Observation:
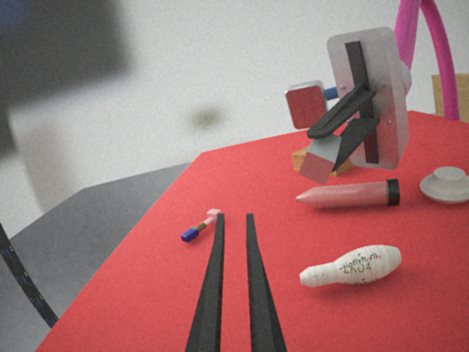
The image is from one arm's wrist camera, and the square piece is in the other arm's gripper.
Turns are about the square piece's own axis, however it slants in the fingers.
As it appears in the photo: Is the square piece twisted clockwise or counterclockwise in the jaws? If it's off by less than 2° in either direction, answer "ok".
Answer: Clockwise
